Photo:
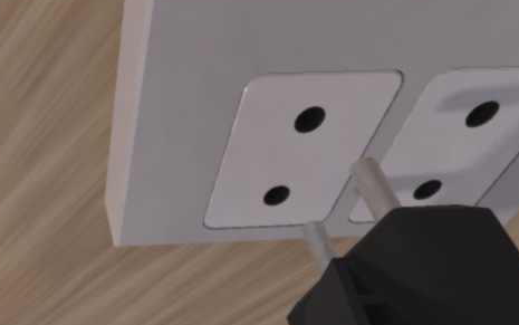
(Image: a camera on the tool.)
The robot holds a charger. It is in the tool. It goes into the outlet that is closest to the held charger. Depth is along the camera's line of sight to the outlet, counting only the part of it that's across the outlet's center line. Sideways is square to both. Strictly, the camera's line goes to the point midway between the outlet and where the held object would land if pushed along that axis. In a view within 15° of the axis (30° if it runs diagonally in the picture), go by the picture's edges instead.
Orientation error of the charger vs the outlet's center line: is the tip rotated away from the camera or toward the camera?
toward
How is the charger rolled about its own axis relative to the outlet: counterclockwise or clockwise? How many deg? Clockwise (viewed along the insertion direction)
0.0°
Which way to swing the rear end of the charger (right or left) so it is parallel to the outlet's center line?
right
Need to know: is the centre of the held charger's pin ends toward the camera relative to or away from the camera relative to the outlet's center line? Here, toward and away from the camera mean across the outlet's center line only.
away
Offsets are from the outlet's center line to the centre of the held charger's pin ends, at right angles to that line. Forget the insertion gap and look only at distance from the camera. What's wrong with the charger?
Too far from the camera.
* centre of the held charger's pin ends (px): [334, 197]
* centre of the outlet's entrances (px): [291, 160]
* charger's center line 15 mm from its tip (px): [364, 261]
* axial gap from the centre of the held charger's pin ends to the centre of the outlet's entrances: 11 mm
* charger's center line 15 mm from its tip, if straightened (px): [373, 250]
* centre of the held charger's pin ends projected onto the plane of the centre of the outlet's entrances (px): [310, 164]
